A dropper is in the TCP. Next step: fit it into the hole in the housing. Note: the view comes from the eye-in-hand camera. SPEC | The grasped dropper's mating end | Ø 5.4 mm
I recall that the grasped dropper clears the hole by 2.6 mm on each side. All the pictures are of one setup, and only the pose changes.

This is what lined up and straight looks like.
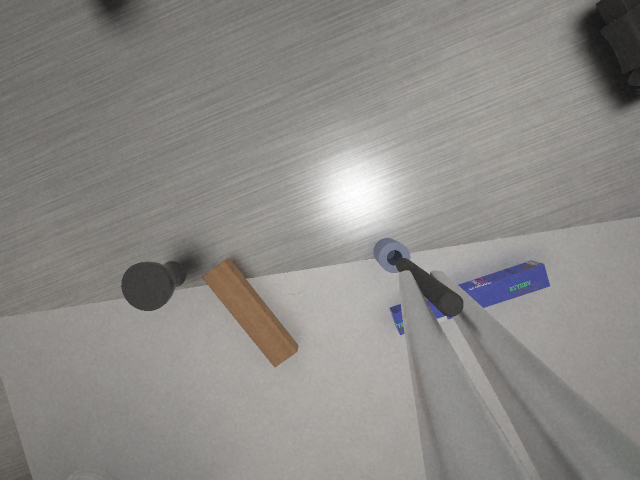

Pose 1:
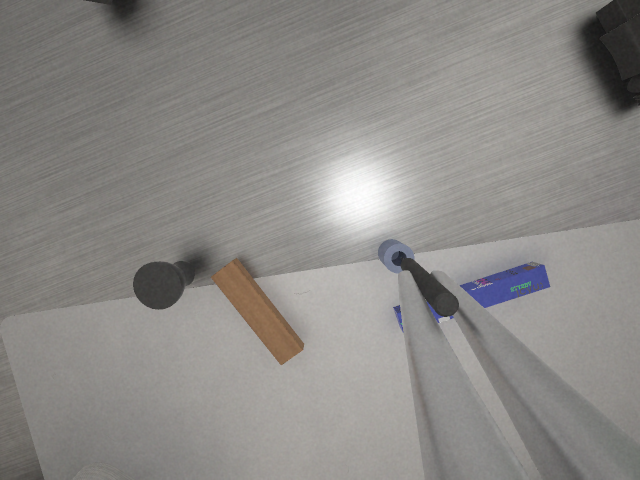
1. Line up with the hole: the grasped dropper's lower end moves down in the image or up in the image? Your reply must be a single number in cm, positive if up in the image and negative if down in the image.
-0.17

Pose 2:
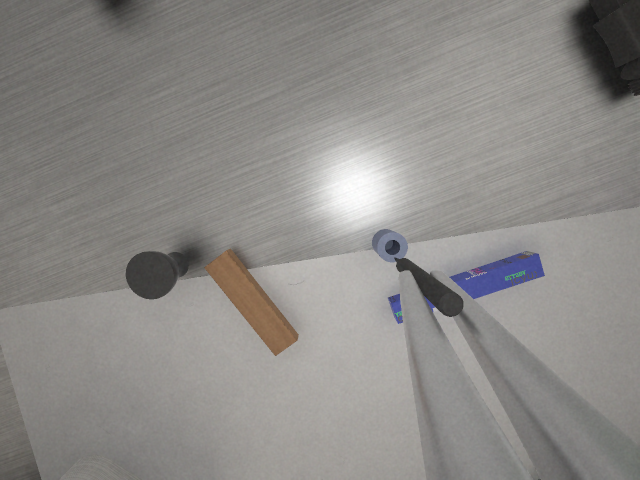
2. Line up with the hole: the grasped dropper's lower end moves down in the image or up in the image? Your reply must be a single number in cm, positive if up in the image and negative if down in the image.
+0.62

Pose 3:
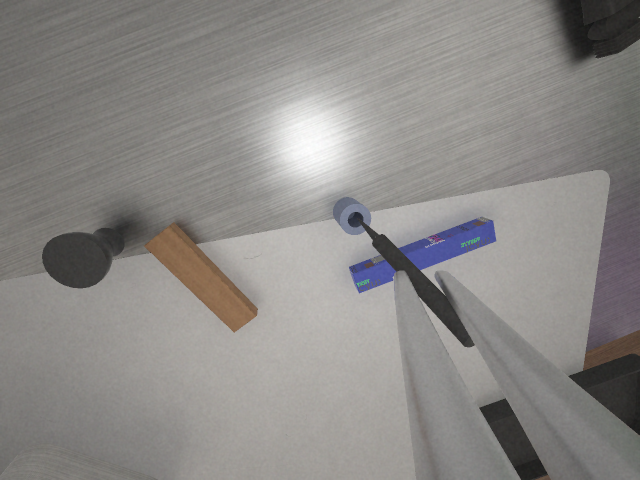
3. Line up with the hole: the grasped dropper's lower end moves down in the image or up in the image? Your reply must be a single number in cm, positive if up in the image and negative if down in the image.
-0.26

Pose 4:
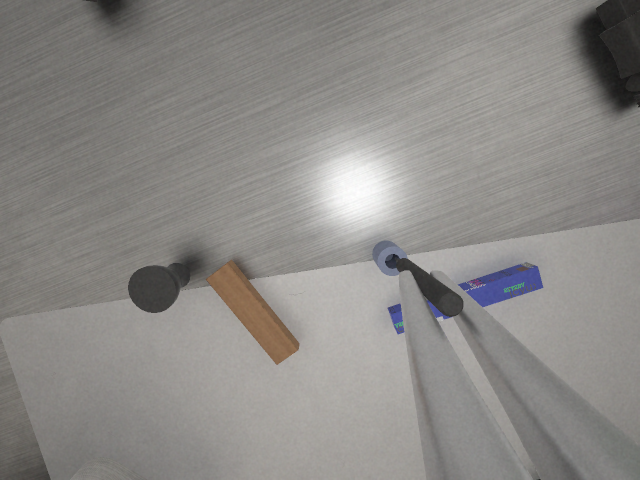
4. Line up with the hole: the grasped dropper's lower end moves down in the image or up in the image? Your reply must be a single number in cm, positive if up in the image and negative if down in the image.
-0.38

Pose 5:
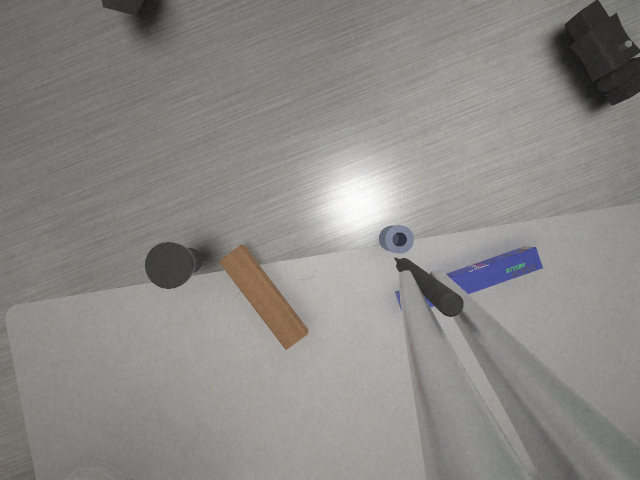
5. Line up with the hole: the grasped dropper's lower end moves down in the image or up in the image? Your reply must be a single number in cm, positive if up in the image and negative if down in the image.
+1.20

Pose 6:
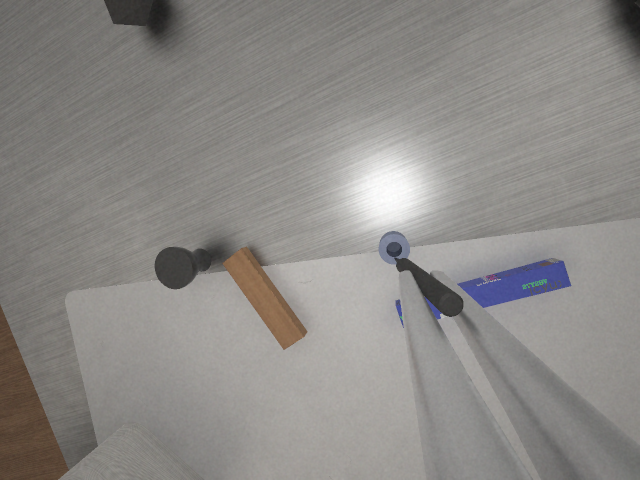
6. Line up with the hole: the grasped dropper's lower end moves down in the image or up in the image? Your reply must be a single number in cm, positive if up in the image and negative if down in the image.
+0.52

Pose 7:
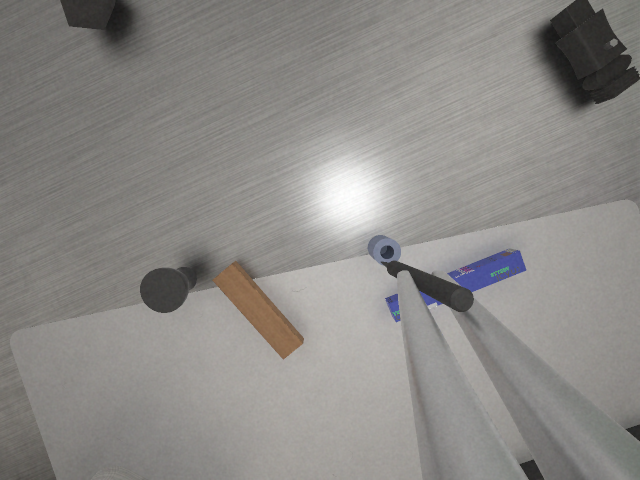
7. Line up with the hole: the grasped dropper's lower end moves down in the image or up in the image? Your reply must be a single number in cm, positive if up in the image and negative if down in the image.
+0.28
